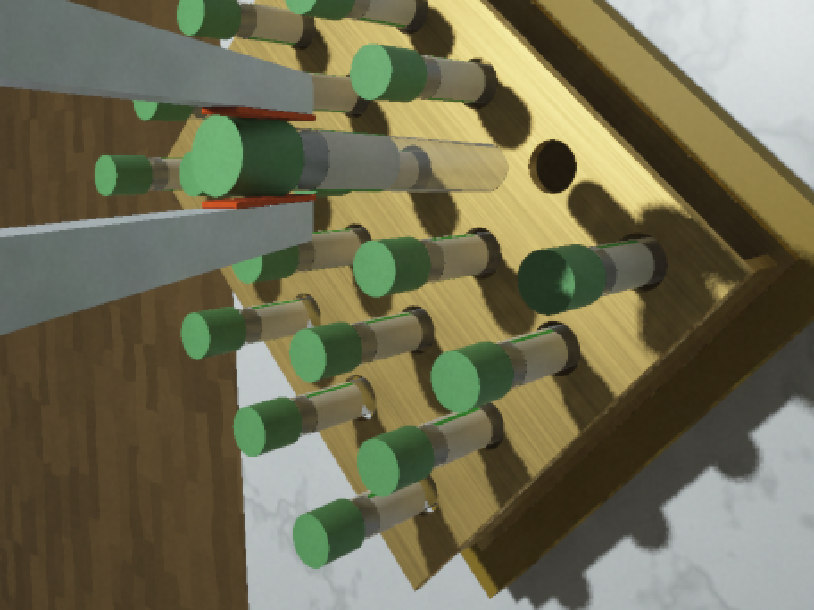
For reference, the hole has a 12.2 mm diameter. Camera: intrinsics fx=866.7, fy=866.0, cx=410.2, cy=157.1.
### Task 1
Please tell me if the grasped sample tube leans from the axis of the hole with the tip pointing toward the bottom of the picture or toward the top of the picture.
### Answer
Down
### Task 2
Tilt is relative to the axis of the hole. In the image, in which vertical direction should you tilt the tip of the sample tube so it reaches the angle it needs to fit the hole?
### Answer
Up
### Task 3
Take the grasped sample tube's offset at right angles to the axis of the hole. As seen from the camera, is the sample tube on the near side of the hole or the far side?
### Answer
near
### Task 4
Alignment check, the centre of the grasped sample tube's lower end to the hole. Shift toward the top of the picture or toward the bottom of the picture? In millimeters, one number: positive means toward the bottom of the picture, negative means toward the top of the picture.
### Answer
0.0
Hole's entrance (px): (552, 166)
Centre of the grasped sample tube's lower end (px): (489, 168)
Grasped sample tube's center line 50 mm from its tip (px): (304, 159)
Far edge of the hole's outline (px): (528, 167)
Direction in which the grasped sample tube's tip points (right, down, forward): [0.64, 0.04, 0.77]
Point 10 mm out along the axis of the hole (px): (527, 167)
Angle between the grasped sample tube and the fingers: 22.2 degrees
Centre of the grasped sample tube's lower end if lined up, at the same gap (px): (485, 167)
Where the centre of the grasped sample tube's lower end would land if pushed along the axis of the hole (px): (556, 166)
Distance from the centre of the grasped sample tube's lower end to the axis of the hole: 1.1 mm
